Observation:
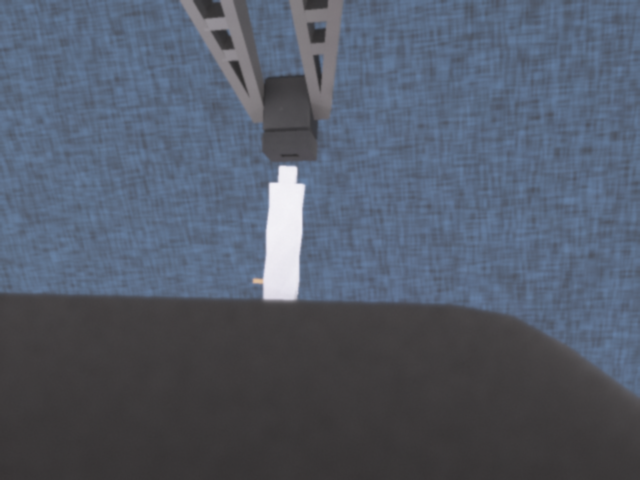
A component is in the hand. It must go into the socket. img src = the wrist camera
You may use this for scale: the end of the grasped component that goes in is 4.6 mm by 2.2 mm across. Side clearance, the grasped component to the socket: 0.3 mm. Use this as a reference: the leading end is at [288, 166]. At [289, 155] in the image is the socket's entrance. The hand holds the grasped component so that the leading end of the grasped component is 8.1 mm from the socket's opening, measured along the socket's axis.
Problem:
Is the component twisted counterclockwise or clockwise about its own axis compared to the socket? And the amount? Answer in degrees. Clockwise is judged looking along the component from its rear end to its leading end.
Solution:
Can't tell exactly from this view: probably between 14.0° clockwise and 15.0° counterclockwise. A closer look or another angle would help.

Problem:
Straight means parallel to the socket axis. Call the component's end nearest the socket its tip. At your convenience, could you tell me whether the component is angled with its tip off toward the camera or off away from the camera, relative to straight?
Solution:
Toward

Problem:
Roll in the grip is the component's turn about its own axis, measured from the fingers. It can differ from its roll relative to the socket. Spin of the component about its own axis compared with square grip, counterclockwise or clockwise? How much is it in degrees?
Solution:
Unclear from this view: probably between 6.0° counterclockwise and 35.0° counterclockwise. A closer look or another angle would help.

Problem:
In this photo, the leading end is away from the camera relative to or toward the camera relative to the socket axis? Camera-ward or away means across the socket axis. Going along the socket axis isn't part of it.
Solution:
toward

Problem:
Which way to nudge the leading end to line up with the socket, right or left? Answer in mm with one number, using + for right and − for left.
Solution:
0.4

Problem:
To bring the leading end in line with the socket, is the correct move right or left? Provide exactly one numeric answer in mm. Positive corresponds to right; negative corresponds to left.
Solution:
0.4

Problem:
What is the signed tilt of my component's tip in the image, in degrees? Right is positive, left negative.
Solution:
1.8°

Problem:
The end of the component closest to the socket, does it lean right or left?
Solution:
It leans right.
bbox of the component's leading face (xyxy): [279, 165, 297, 167]
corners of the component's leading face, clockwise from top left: [279, 165], [295, 166], [297, 167], [281, 167]
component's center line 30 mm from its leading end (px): [281, 273]
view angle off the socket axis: 73.5°
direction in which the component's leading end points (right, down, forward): [0.06, -1.00, 0.00]
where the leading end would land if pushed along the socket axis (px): [289, 138]
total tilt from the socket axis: 8.8°
